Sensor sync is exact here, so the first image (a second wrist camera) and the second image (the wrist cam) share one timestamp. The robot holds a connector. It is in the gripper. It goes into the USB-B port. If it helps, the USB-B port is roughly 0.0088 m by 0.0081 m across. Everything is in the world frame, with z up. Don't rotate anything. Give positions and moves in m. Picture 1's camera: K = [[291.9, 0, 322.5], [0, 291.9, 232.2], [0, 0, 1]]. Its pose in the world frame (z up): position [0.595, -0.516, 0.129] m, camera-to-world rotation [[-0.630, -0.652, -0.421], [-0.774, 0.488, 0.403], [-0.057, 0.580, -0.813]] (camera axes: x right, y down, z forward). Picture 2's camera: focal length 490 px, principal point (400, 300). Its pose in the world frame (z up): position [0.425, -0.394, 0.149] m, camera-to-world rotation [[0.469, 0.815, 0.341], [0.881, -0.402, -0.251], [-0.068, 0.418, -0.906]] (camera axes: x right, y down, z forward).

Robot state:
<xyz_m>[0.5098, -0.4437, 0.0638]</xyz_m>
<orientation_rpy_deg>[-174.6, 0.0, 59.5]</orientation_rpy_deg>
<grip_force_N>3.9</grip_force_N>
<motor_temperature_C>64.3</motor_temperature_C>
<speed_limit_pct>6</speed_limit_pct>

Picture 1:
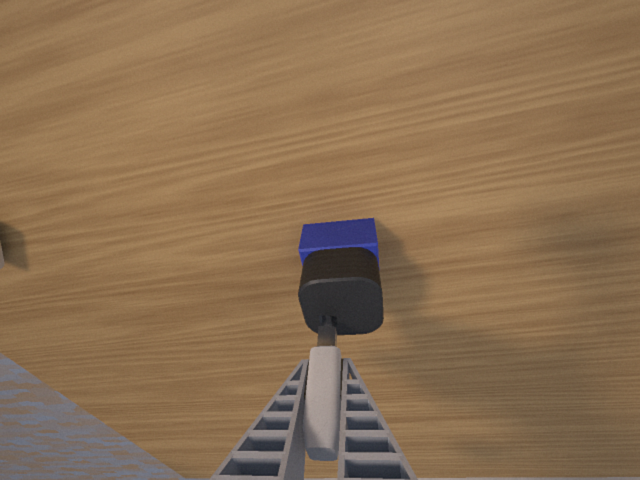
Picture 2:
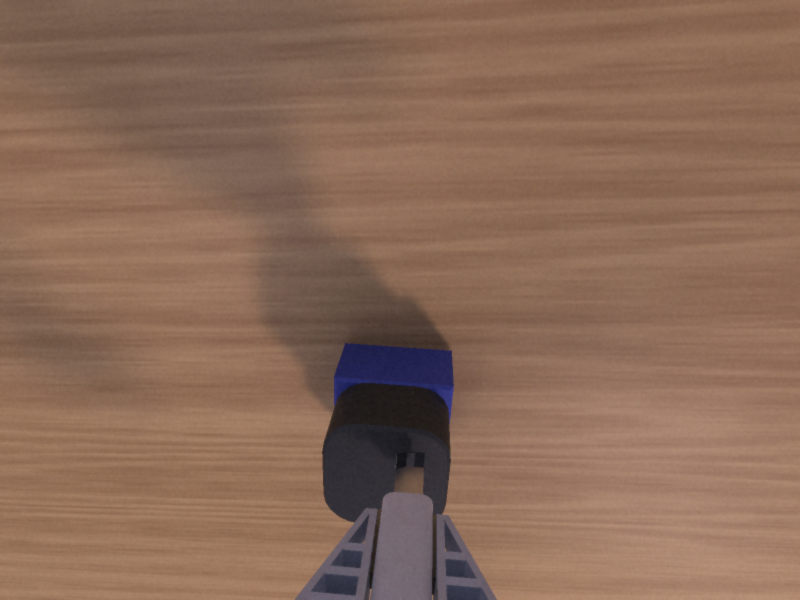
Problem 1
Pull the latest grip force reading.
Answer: 3.9 N
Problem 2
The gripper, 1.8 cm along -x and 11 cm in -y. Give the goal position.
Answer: [0.4918, -0.5537, 0.0638]
